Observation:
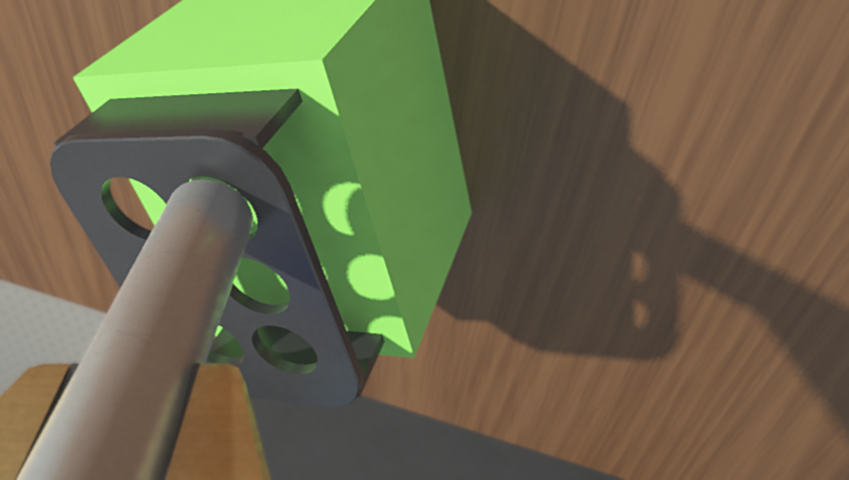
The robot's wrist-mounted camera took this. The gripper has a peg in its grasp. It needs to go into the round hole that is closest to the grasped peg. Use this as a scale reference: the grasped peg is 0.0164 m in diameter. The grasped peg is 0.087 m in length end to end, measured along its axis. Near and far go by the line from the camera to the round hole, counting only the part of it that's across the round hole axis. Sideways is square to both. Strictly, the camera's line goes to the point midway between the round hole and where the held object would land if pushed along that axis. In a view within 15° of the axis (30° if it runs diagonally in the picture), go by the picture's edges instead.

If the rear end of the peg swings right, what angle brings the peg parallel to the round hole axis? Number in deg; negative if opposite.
-10
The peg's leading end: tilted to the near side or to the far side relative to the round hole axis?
far side
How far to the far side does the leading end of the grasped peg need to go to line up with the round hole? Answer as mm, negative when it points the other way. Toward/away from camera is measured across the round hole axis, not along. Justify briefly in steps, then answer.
Leading end at (211, 215), round hole at (218, 211)
Gap along the axis ≈ 2.6 mm
Pushed straight in, it lands at (217, 207)
Its miss has a component of 2.6 px to the near side
Scale that way ≈ 3.22 px/mm
Offset = 2.6 / 3.22 = 0.8 mm
Answer: 0.8
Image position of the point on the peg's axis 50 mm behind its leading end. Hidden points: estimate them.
(120, 421)
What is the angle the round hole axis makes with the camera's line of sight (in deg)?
51°
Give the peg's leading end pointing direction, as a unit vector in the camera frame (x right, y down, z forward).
[0.00, -0.59, 0.80]
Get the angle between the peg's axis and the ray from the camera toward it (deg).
38°
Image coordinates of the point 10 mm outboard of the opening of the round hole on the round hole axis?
(192, 243)
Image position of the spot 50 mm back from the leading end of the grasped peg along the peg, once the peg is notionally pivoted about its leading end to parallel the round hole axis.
(33, 426)
